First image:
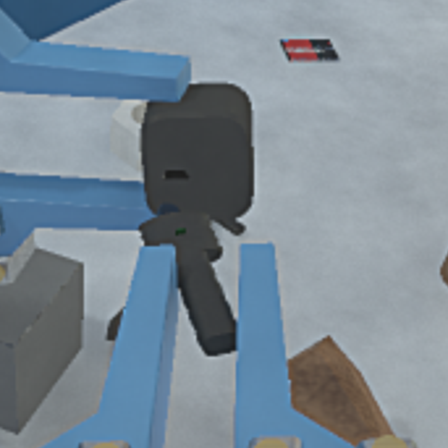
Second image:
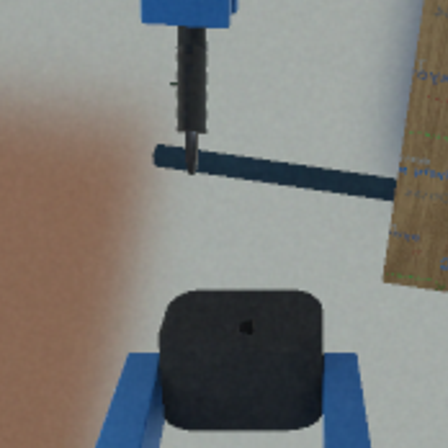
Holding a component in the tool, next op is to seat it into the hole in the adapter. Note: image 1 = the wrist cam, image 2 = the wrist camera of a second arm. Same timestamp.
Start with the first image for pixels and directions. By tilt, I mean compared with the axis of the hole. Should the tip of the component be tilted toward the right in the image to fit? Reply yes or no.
yes
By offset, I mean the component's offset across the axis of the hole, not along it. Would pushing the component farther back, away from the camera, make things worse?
No
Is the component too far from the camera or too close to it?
Too close to the camera, by 8.1 mm.
